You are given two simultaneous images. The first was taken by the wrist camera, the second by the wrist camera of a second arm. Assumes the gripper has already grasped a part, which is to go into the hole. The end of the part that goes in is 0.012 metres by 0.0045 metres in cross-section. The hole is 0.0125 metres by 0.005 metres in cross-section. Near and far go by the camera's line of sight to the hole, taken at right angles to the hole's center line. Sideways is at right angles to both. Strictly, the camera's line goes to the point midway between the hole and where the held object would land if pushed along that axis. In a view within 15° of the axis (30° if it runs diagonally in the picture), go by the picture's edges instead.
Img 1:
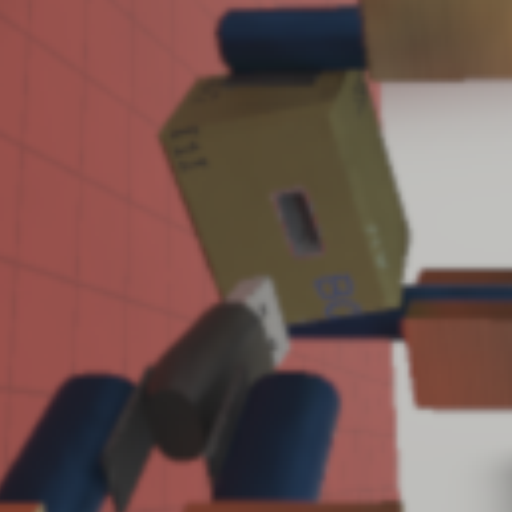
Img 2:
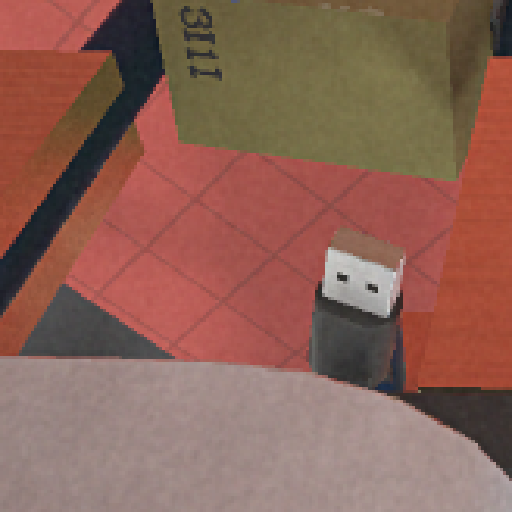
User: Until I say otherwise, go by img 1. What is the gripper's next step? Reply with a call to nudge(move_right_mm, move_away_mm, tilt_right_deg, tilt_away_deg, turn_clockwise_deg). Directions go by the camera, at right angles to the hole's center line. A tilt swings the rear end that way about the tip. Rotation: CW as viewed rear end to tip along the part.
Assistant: nudge(-0.1, -0.1, 9, 9, 2)
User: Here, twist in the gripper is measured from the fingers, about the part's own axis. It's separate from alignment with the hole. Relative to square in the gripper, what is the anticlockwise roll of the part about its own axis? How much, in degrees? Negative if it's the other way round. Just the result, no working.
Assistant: 11
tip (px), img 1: [266, 314]
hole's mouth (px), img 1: [299, 223]
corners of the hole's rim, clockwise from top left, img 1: [274, 194], [302, 189], [323, 251], [296, 256]
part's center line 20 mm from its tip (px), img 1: [218, 373]
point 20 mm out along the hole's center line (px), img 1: [275, 287]
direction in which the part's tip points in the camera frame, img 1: [0.11, -0.23, 0.97]
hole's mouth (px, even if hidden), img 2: [352, 110]
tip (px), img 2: [367, 247]
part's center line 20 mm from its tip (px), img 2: [355, 325]
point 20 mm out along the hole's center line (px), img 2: [363, 211]
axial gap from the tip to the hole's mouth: 27.5 mm
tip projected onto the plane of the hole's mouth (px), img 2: [352, 111]
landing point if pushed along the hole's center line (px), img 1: [300, 224]
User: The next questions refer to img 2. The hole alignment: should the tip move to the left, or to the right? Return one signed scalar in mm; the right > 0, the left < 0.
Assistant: -0.1
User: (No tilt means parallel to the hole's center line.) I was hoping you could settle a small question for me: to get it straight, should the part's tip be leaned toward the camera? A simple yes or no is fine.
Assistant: No
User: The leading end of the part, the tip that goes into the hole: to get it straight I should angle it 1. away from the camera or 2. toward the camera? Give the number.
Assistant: 1
